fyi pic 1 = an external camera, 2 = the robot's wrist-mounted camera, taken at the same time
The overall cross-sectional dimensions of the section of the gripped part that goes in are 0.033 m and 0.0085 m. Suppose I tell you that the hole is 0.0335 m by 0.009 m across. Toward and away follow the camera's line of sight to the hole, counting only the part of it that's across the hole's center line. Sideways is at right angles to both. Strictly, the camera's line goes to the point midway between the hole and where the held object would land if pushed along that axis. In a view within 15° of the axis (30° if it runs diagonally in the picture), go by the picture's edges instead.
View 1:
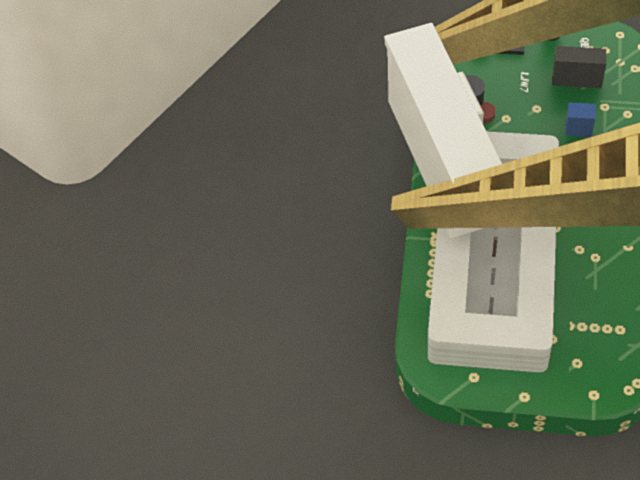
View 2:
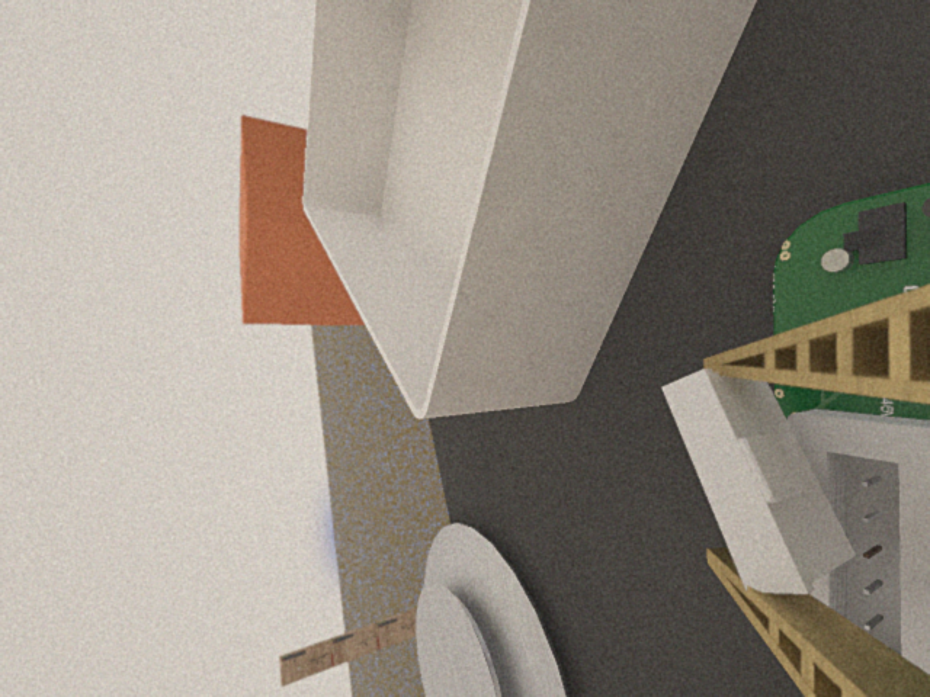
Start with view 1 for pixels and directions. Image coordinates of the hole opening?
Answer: (496, 233)

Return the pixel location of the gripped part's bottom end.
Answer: (440, 162)

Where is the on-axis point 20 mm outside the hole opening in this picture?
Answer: (502, 167)

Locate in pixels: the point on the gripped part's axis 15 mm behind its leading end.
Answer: (441, 111)

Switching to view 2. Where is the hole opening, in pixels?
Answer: (862, 558)

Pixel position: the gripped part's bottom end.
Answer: (780, 459)

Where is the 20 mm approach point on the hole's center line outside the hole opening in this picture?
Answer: (804, 596)

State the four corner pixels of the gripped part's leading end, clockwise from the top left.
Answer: (720, 384), (761, 368), (856, 554), (801, 556)

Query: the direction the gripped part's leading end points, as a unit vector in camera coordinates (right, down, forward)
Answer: [0.87, -0.02, 0.49]

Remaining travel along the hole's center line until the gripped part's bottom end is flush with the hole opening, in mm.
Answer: 1.2 mm

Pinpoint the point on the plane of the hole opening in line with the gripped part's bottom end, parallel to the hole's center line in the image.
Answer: (783, 458)

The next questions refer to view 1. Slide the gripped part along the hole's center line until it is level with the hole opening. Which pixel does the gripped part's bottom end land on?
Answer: (440, 166)

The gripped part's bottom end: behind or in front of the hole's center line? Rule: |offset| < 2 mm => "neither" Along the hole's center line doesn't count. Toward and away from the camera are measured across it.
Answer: behind

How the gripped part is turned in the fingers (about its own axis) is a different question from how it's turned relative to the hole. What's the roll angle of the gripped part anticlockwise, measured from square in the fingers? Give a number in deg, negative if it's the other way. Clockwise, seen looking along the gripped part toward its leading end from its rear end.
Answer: 25

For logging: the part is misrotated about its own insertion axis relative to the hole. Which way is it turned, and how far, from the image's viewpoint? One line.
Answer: counterclockwise 25 degrees

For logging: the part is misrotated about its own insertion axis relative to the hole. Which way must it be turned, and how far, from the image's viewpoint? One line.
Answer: clockwise 25 degrees

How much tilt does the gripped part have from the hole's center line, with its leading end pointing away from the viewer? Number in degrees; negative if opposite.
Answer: 0
